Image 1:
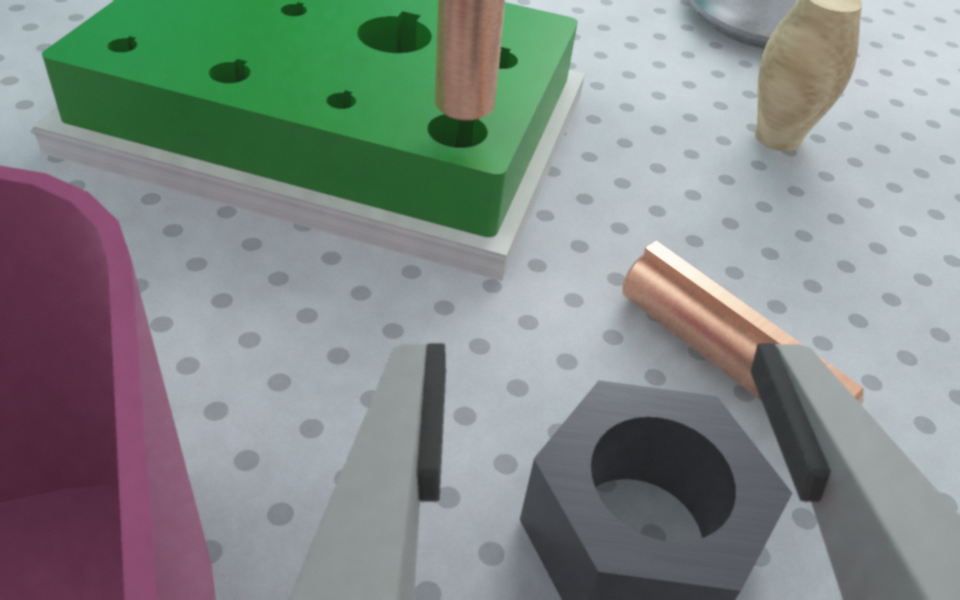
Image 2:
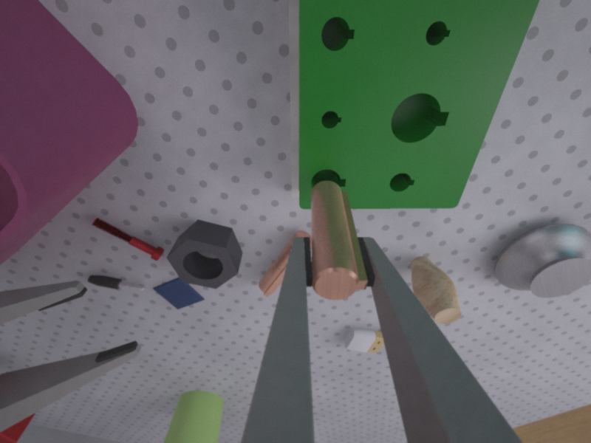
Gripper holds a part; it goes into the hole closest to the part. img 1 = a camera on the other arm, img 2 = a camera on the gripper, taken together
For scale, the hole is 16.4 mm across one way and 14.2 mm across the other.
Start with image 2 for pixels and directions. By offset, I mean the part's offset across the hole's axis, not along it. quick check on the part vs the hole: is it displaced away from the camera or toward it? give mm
away from the camera, 1.2 mm
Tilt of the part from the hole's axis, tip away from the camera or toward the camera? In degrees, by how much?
Away, 1°
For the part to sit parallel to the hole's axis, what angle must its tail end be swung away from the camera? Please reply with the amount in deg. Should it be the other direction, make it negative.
1
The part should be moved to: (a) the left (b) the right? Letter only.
b
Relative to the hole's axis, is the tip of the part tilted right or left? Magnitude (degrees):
Right, 2°
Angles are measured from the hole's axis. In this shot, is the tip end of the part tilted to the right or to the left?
It's tilted to the right.
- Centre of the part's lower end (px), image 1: (464, 104)
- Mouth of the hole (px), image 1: (457, 130)
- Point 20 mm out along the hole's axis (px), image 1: (464, 53)
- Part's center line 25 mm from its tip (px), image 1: (471, 2)
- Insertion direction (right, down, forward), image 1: [-0.09, 0.70, 0.70]
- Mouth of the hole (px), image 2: (326, 183)
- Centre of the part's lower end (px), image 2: (326, 193)
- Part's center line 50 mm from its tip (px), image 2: (334, 272)
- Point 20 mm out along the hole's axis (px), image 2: (330, 205)
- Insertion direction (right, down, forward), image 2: [0.00, -0.58, 0.81]
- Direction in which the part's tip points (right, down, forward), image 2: [0.04, -0.57, 0.82]
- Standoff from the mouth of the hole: 7.6 mm
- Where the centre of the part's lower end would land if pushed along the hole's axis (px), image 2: (324, 185)
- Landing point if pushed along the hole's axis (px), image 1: (462, 132)
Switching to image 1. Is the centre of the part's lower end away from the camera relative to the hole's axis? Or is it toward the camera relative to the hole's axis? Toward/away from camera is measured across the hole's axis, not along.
Toward
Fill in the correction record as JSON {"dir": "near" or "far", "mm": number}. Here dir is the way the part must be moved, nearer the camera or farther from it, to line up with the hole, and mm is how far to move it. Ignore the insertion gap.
{"dir": "far", "mm": 0.9}
